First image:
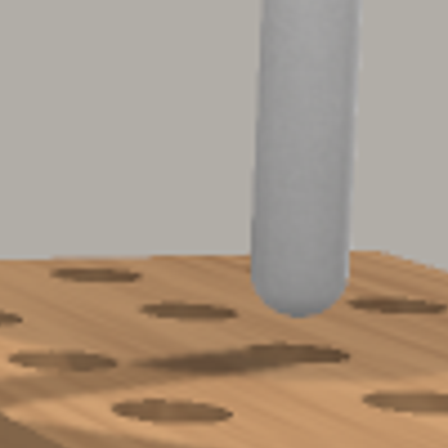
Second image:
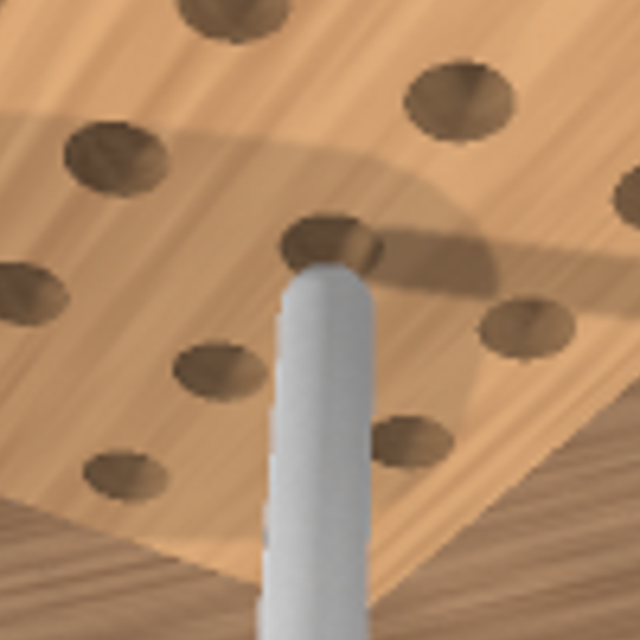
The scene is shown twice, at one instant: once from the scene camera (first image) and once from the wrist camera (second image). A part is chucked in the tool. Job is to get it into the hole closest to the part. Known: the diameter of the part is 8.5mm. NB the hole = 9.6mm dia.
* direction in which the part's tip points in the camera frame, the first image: [-0.01, 0.99, 0.13]
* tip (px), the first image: [297, 316]
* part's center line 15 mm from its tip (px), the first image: [305, 146]
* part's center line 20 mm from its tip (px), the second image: [321, 455]
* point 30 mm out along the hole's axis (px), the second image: [318, 521]
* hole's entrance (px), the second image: [331, 249]
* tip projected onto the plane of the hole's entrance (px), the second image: [330, 249]
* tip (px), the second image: [329, 276]
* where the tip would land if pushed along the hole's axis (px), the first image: [295, 353]
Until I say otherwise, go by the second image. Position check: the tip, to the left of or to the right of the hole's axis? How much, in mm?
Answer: 0.0 mm
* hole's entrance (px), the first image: [295, 353]
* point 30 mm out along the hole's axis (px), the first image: [311, 12]
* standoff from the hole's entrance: 3.3 mm
